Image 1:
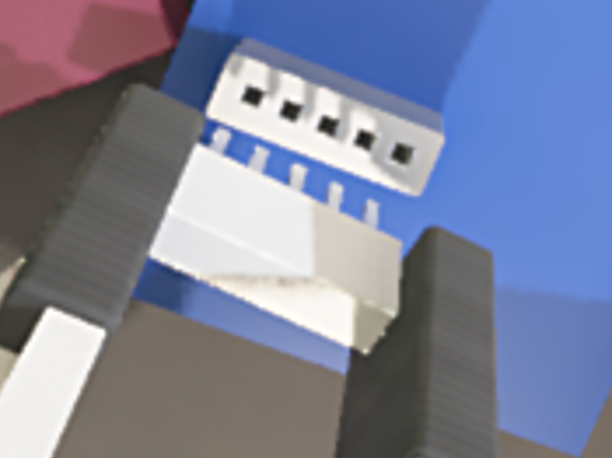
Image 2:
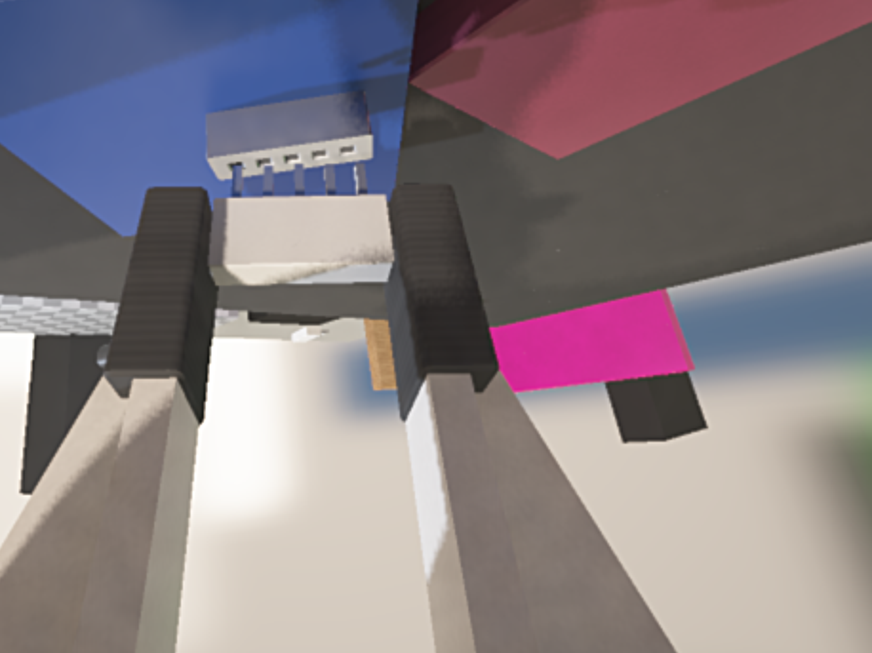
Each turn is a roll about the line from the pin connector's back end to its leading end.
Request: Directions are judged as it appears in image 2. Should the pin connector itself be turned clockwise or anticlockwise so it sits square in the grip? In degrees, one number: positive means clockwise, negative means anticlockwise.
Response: 0
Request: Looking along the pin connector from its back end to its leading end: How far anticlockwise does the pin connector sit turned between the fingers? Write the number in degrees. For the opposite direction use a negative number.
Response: 0
